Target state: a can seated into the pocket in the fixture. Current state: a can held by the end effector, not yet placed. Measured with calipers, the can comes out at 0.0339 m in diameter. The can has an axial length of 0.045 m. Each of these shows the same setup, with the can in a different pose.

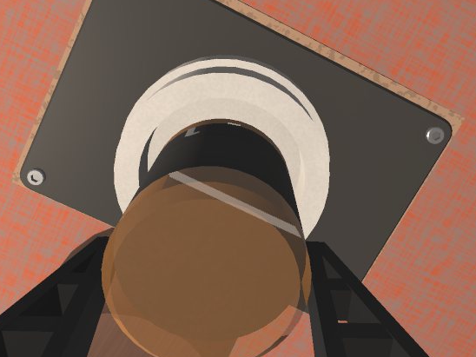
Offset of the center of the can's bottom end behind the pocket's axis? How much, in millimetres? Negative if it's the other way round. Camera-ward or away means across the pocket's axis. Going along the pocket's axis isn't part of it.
0
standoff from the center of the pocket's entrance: 2 mm

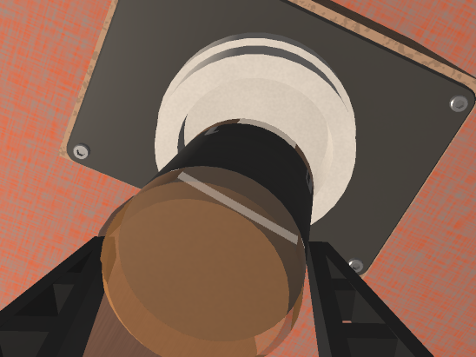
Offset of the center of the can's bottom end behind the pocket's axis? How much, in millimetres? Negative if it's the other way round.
3
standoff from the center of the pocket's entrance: 12 mm

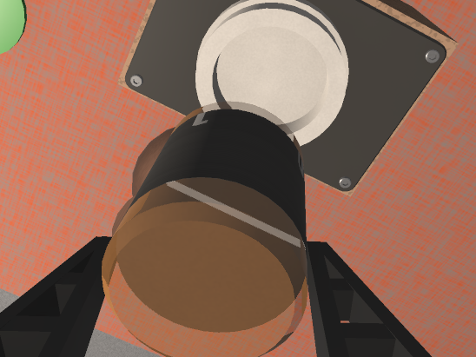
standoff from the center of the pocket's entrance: 59 mm

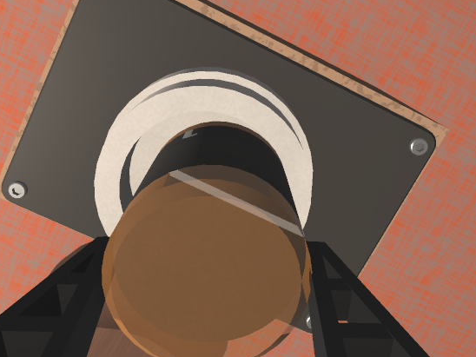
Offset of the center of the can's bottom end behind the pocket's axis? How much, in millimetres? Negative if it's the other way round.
-3
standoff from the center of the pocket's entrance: 0 mm

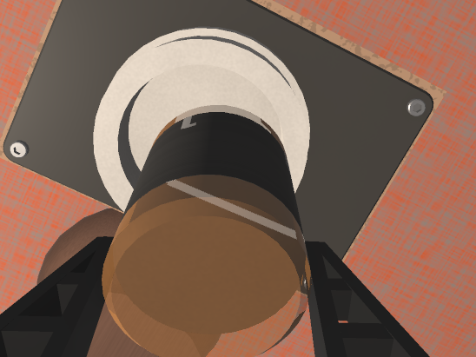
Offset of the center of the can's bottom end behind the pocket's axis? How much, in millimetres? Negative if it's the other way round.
2
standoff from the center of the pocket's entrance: 5 mm

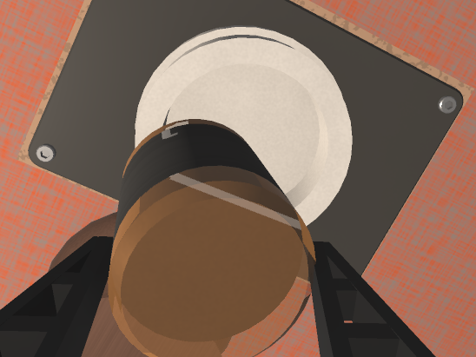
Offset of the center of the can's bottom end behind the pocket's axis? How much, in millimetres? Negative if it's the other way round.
9
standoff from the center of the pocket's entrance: 2 mm
